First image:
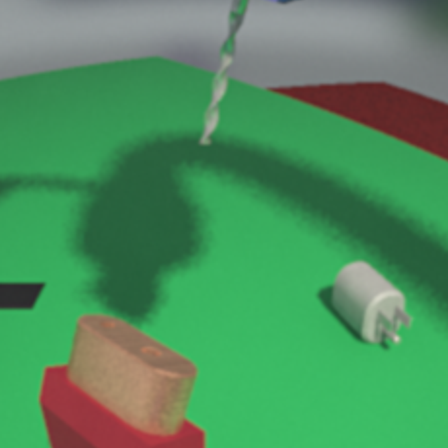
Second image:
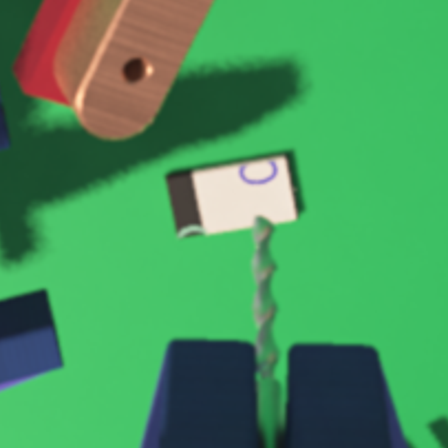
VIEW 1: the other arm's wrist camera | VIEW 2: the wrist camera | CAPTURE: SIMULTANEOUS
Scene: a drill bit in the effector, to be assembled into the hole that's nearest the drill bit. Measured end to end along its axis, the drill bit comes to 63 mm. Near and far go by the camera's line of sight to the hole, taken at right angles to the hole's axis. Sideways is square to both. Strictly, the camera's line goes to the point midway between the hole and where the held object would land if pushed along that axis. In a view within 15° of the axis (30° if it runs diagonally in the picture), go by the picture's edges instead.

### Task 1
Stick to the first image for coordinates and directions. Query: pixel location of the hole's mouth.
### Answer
(151,350)

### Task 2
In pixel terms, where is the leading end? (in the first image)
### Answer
(204,143)

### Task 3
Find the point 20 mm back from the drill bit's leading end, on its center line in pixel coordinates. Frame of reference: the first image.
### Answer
(222,70)

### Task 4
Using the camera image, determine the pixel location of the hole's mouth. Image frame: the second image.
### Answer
(136,70)

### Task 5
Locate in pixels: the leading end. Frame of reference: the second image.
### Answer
(264,221)

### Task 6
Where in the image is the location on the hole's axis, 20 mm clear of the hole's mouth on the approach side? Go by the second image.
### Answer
(171,119)

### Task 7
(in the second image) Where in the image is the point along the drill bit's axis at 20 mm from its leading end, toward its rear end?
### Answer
(266,309)

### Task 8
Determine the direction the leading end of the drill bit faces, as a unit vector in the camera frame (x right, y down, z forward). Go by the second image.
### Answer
[0.08, -0.44, 0.90]

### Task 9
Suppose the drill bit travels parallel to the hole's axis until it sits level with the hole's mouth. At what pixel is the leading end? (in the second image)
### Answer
(145,61)

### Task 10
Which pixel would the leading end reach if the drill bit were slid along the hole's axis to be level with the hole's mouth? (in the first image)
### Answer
(147,347)

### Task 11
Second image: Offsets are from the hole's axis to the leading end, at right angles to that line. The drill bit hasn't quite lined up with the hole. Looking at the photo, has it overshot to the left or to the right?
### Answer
It has overshot to the right.

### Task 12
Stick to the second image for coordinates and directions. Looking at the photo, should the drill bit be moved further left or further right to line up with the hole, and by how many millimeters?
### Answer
Further left, 2.4 mm

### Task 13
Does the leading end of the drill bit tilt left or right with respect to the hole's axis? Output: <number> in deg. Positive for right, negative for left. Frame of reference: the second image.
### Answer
+20

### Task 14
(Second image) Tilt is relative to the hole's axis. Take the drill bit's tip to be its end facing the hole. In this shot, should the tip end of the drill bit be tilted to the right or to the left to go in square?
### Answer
It should be tilted to the left.

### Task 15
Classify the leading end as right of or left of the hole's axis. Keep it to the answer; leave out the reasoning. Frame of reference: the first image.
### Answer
Left

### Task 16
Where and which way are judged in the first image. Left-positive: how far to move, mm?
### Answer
-1.1 mm
